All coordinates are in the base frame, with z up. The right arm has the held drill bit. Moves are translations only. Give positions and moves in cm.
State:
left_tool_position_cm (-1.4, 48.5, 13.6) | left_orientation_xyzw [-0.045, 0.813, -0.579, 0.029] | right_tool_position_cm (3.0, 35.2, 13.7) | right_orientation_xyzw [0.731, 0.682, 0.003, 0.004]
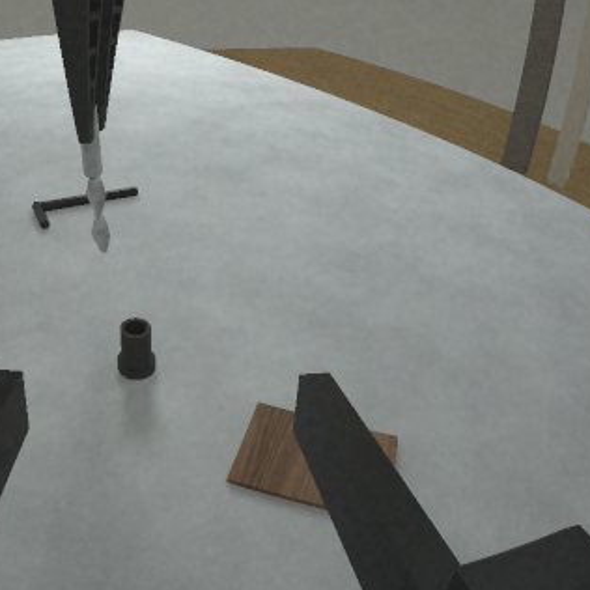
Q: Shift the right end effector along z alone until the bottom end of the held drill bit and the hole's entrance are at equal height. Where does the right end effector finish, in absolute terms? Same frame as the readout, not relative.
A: (3.0, 35.2, 12.2)
